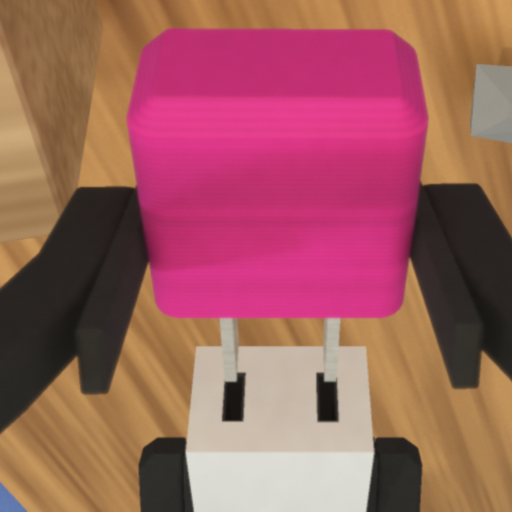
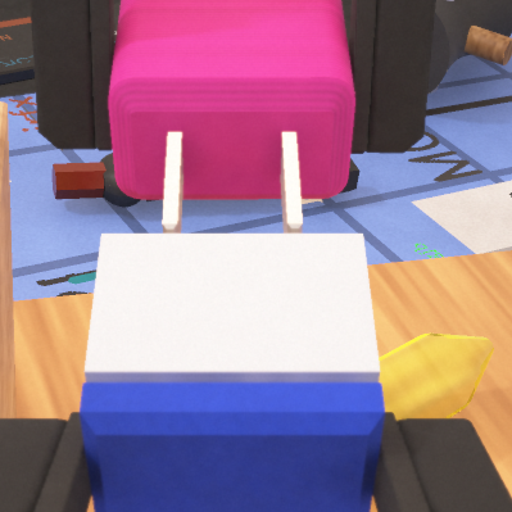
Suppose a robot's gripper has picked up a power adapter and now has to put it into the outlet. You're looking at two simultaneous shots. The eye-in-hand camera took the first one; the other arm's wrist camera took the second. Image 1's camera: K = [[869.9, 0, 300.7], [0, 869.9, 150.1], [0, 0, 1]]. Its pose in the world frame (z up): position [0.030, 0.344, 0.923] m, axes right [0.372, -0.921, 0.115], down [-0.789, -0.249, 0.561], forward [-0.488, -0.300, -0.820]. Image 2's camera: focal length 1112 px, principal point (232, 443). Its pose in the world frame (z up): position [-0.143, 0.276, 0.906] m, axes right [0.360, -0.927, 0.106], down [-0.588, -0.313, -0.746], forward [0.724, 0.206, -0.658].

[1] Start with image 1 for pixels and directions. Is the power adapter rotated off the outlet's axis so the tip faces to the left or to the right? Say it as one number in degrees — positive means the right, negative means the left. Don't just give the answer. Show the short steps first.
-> Tip at (280, 362)
30 mm back along its center line: (279, 198)
If it were straight, that would be at (280, 198)
The difference has a component of 1.0 px to the left
At about 9.3 px/mm, that's 1.0 / 9.3 = 0.1 mm
Its tail end leans asin(0.1 / 30) = 0° that way
So: 0
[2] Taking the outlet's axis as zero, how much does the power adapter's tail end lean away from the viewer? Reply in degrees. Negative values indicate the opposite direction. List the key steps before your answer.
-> If it were straight, the power adapter would be seen about 35° from end-on
It's seen about 35° from end-on
Its tail end leans 35 - 35 = 0°
So: 0
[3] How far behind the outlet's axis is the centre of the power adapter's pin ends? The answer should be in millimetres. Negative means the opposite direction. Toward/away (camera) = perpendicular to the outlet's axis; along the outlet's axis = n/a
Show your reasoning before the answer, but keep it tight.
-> Image 1: tip at (280, 362), outlet at (280, 396)
Image 2: tip at (232, 250), outlet at (232, 300)
Let g be the gap along the axis, d the offset away from image 1's camera, and s the offset to the right in image 1
s ≈ 0.0 mm
In image 1 it looks 4.3 mm out along the axis: 0.54 g + 0.84 d = 4.3
In image 2 it looks 5.1 mm out along the axis: 0.66 g - 0.75 d - 0.01 s = 5.1
Solving: g = 7.8 mm, d = 0.1 mm
So: +0.1
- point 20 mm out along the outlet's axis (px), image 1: (280, 303)
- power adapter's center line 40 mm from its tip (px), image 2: (231, 50)
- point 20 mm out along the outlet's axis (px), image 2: (232, 179)
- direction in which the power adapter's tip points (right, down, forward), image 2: [0.00, 0.75, -0.66]
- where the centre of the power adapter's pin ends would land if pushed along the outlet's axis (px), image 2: (232, 300)
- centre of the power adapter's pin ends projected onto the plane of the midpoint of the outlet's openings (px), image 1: (280, 396)
